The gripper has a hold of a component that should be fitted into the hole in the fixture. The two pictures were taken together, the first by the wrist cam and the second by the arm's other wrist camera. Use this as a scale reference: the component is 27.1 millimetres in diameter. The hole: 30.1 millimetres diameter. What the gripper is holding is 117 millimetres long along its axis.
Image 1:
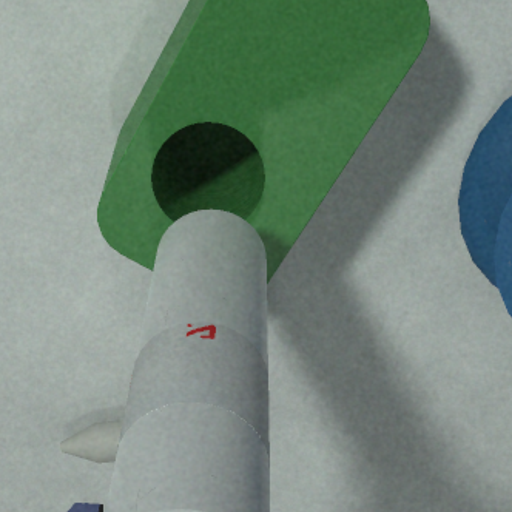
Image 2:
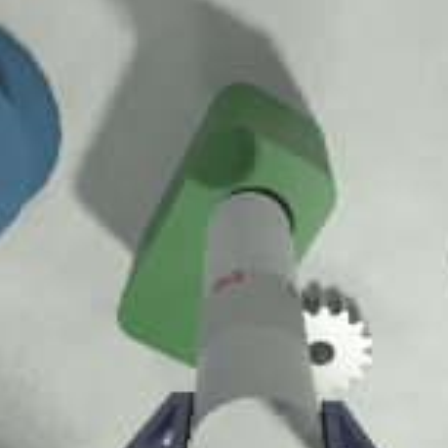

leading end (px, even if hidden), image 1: (211, 260)
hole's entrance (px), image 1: (208, 179)
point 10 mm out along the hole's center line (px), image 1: (207, 192)
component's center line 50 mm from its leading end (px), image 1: (202, 360)
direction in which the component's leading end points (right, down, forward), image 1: [0.05, -0.56, 0.83]
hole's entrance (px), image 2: (253, 225)
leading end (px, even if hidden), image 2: (248, 230)
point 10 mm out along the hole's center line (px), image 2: (253, 237)
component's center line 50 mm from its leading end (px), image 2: (251, 300)
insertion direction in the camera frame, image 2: [-0.01, -0.52, 0.86]
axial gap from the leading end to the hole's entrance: 29 mm
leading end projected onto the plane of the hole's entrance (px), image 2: (249, 198)
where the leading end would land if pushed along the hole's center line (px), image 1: (212, 217)
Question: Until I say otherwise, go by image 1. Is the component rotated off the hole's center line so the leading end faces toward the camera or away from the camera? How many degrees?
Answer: toward, 1°
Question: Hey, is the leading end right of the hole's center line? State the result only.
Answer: yes
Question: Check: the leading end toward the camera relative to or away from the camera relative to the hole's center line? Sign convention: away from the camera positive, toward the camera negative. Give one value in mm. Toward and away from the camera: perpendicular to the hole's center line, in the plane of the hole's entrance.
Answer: +11
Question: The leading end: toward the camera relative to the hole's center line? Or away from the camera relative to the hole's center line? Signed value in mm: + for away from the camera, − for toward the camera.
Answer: +11
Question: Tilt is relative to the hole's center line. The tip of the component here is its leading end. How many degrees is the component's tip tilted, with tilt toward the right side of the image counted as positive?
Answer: 2°
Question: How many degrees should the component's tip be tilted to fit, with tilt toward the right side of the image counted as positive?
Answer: -2°
